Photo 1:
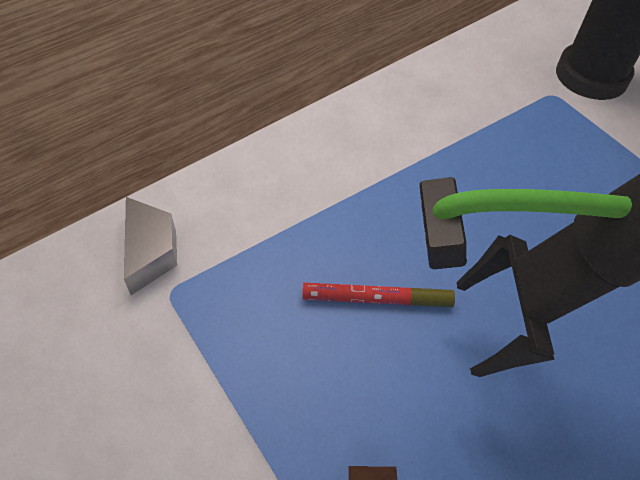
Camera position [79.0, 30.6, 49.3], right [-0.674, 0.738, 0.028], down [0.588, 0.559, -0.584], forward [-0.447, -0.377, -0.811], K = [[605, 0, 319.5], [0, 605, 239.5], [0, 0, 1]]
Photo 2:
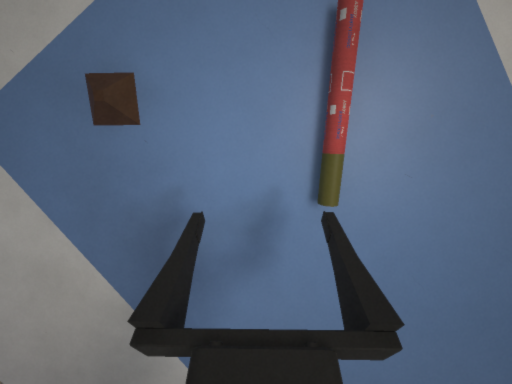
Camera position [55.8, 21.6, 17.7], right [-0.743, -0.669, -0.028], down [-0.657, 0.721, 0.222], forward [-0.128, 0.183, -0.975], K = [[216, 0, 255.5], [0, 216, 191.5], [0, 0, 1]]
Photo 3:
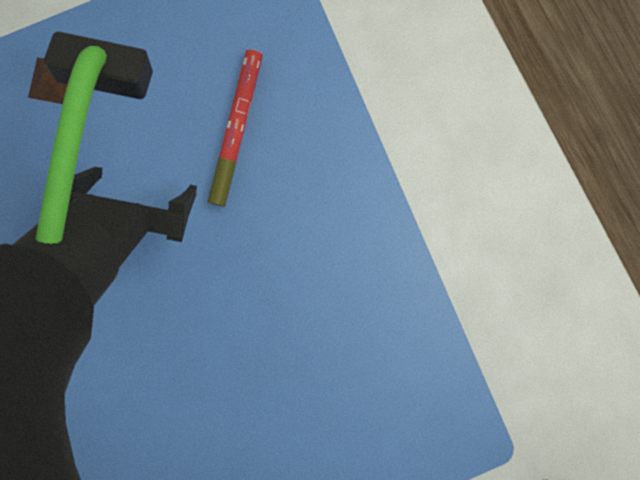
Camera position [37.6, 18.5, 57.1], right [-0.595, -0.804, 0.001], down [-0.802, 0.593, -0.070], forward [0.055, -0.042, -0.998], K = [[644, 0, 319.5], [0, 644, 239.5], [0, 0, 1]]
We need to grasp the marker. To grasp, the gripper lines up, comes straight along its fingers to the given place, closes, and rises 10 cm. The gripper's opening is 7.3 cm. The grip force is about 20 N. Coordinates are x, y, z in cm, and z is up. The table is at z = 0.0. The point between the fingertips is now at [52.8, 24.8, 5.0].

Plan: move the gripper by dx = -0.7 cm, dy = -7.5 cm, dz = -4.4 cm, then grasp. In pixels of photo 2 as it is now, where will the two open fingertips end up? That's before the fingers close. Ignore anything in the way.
[288, 134] and [385, 132]

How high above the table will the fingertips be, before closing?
0.6 cm

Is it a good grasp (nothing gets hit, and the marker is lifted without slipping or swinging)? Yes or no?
Yes

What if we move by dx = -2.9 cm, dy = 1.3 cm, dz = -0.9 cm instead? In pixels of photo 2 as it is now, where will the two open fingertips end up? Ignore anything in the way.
[227, 251] and [334, 251]

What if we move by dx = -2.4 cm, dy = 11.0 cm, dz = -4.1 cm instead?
[161, 301] and [240, 302]

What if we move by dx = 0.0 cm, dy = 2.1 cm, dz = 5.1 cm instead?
[141, 291] and [319, 293]

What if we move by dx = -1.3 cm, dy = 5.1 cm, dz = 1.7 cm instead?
[160, 298] and [282, 299]

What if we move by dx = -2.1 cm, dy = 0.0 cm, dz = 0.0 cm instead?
[230, 237] and [346, 237]

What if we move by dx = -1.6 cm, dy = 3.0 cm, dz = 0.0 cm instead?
[194, 263] and [305, 264]
